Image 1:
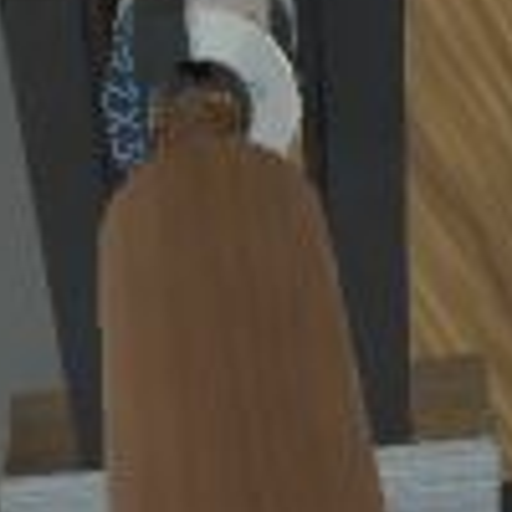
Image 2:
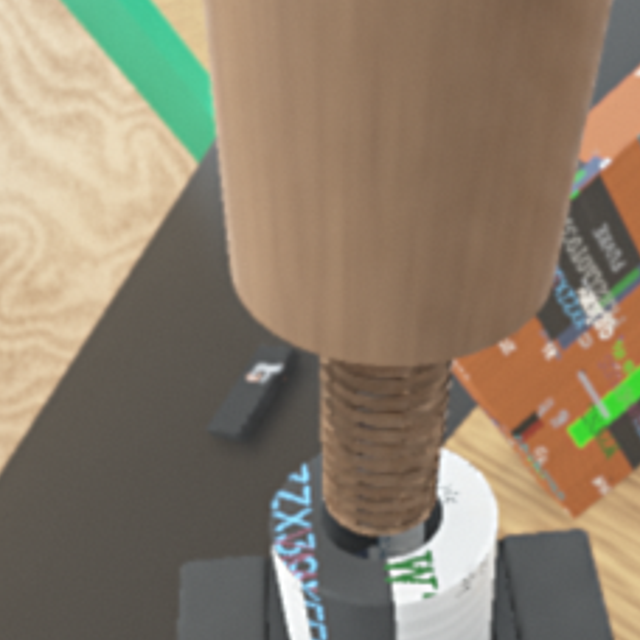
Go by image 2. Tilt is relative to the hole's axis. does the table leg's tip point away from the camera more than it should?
yes

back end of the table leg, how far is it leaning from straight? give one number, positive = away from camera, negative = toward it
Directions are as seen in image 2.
-3°

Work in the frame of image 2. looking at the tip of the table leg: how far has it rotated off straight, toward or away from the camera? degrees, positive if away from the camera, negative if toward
+3°

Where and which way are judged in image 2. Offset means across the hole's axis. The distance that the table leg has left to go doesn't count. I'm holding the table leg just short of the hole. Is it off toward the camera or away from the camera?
It's off toward the camera.

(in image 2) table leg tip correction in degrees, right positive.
4

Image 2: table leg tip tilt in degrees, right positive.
-4

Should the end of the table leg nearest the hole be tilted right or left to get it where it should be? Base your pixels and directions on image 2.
right
